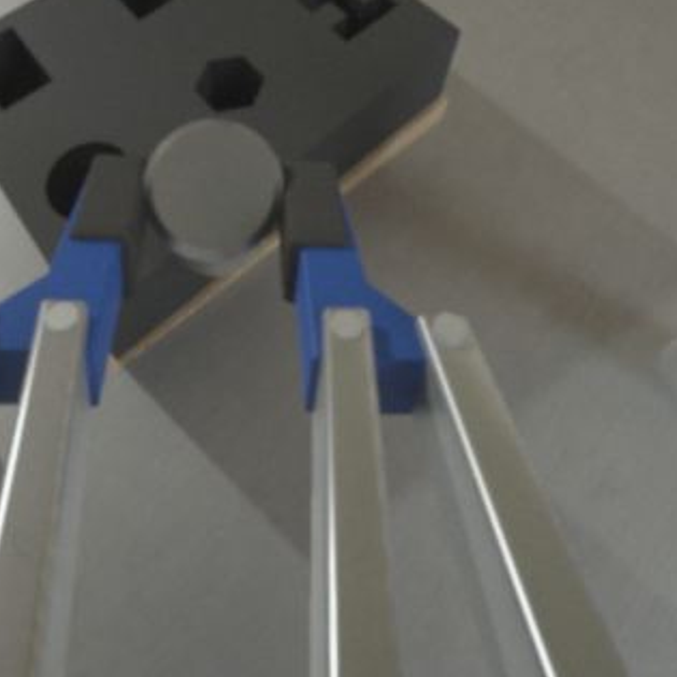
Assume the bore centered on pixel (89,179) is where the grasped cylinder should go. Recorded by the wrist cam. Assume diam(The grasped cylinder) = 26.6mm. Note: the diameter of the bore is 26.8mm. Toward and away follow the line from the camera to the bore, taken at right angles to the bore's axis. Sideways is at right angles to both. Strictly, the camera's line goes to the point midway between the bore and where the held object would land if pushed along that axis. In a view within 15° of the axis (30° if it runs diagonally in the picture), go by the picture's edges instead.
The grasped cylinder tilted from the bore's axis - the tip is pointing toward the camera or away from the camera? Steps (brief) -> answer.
If it were straight, the grasped cylinder would be seen about 23° from end-on
It's seen about 6° from end-on
Its back end leans 23 - 6 = 17° toward the camera, so its tip points away from the camera
So: away
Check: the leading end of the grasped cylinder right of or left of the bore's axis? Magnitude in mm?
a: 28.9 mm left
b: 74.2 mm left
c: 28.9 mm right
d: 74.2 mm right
c
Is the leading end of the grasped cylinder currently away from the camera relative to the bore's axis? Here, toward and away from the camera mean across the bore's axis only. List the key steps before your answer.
Tip at (216, 225), bore at (89, 179)
Gap along the axis ≈ 5.7 mm
Pushed straight in, it lands at (217, 233)
Its miss has a component of 100.5 px toward the camera
Scale that way ≈ 3.08 px/mm
Offset = 100.5 / 3.08 = 32.6 mm
So: no
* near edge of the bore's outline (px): (101, 217)
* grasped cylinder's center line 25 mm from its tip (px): (215, 214)
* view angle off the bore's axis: 31 deg
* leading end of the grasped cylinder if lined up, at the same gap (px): (84, 171)
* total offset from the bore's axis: 43.6 mm
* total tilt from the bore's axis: 17 deg
